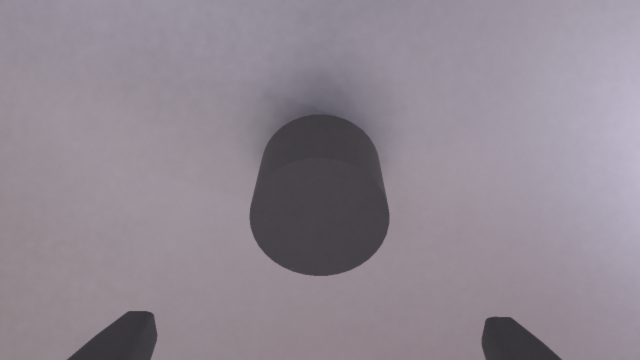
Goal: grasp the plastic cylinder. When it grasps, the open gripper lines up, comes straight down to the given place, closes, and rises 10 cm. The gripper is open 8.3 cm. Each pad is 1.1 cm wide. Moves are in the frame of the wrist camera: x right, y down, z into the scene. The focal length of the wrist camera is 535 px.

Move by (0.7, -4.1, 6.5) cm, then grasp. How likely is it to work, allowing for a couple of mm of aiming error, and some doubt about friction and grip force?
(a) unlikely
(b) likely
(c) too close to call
b

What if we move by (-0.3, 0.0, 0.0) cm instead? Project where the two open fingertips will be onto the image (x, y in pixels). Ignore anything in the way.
(145, 325) and (472, 330)
